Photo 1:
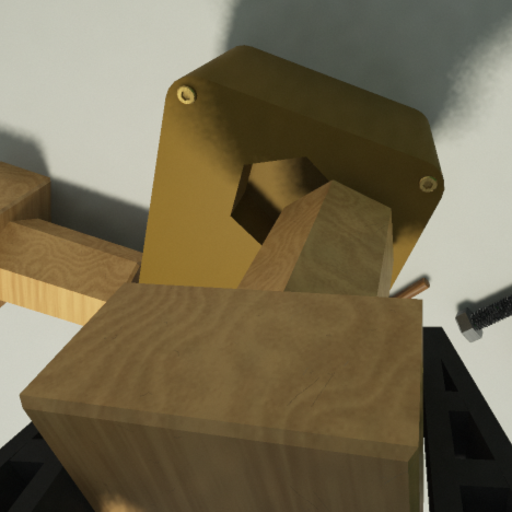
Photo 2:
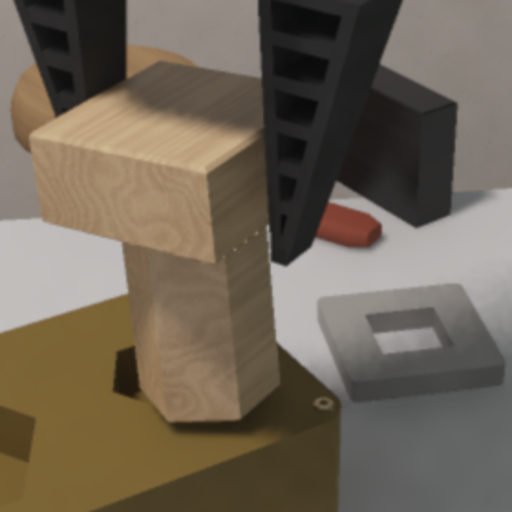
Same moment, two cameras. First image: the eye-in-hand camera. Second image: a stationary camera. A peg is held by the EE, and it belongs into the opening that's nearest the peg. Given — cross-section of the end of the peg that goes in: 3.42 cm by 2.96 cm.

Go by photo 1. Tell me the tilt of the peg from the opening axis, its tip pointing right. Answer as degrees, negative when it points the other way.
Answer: 5
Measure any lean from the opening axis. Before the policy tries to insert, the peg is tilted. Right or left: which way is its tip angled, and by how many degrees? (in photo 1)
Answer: Right, 5 degrees
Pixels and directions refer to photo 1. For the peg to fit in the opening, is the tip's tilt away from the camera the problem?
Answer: No
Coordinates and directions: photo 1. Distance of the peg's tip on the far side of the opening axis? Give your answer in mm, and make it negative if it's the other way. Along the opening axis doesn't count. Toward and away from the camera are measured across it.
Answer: 0.4
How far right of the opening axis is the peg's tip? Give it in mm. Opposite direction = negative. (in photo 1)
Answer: 16.0
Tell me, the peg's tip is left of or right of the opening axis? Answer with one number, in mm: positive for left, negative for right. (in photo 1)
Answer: -16.0
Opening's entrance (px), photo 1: (288, 209)
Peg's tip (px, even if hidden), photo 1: (340, 231)
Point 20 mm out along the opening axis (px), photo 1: (271, 250)
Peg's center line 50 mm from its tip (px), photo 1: (289, 384)
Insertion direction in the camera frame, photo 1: [0.10, -0.48, 0.87]
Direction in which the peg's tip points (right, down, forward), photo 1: [0.19, -0.48, 0.85]
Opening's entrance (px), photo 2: (176, 370)
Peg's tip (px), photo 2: (210, 390)
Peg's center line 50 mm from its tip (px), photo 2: (190, 205)
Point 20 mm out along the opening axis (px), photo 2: (173, 303)
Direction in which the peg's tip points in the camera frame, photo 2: [0.07, 0.89, 0.45]
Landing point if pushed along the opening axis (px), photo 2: (210, 401)
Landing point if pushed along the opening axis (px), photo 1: (341, 225)
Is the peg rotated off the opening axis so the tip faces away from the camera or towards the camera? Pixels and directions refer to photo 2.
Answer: Towards
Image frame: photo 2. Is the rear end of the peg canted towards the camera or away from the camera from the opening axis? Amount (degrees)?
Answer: Away, 3°
